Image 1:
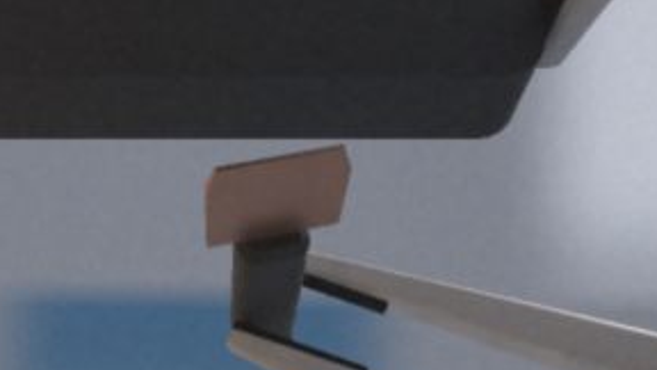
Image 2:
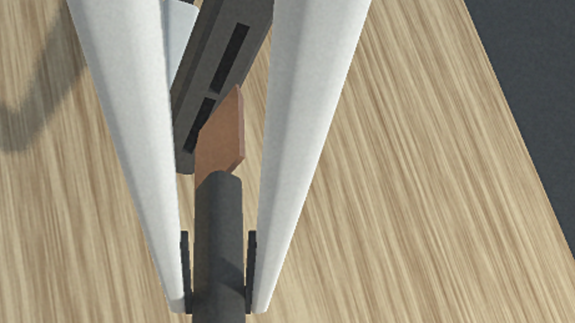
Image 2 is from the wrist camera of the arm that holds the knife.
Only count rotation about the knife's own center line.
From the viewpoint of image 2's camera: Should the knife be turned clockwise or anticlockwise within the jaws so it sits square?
Anticlockwise
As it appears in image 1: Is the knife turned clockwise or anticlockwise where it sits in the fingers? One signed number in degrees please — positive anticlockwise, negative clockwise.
31.6
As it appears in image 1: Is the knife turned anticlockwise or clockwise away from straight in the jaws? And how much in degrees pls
31.6° anticlockwise
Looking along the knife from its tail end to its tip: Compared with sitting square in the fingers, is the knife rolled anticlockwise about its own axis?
No
